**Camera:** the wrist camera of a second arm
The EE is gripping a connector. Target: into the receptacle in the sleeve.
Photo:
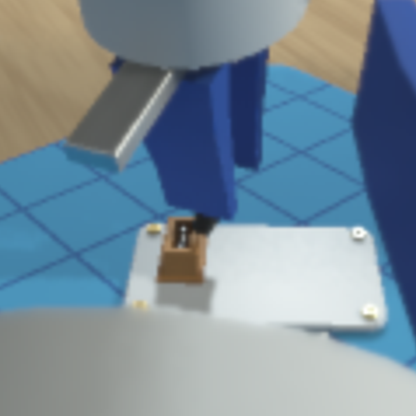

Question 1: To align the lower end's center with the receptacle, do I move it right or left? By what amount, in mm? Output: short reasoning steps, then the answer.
Lower end at x=209, y=222, receptacle at x=182, y=233
Gap along the axis ≈ 2.8 mm
Pushed straight in, it lands at x=209, y=229
Its miss has a component of 26.7 px right
Scale that way ≈ 3.12 px/mm
Offset = 26.7 / 3.12 = 8.6 mm
Answer: 8.6 mm left
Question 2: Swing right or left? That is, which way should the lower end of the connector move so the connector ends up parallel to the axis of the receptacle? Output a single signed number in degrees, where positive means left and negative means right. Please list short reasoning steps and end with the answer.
Lower end at x=209, y=222
10 mm back along its center line: x=211, y=197
If it were straight, that would be at x=209, y=196
The difference has a component of 2.4 px right
At about 3.19 px/mm, that's 2.4 / 3.19 = 0.8 mm
Its tail end leans asin(0.8 / 10) = 5° that way, so its lower end points left
Answer: -5
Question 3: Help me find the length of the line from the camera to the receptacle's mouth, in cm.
27.8 cm
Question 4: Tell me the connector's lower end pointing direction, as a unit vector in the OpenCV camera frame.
[-0.03, 0.84, 0.54]
